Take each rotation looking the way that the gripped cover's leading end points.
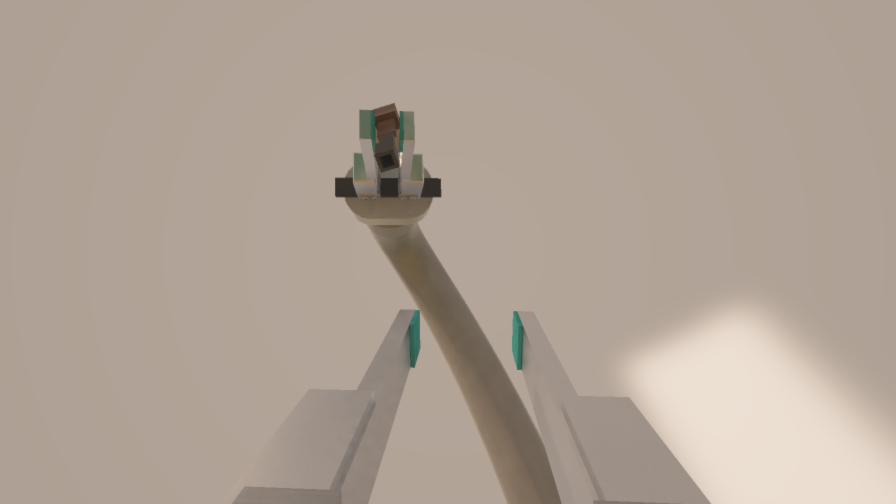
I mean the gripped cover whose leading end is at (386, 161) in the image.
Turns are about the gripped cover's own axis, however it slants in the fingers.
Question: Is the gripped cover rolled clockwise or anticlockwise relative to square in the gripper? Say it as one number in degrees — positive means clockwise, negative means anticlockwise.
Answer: 18
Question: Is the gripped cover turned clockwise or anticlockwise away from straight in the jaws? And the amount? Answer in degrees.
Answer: 18 degrees clockwise
